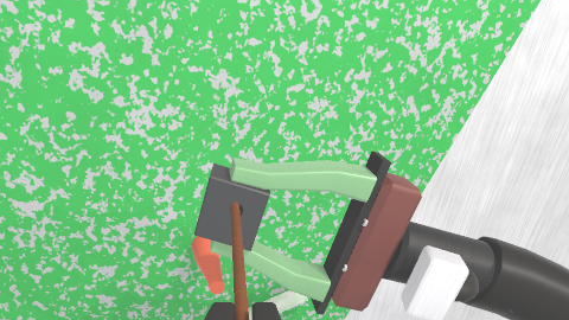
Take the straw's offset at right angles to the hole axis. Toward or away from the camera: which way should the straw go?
Away from the camera
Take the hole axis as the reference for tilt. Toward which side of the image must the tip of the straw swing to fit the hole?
Right
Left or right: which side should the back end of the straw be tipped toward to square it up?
Left
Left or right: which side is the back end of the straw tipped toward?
Right
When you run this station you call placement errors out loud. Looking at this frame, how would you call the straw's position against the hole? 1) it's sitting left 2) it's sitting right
1
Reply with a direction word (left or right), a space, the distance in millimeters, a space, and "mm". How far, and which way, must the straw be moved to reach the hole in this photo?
right 1 mm
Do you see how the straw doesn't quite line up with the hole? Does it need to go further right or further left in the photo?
It needs to go further right.
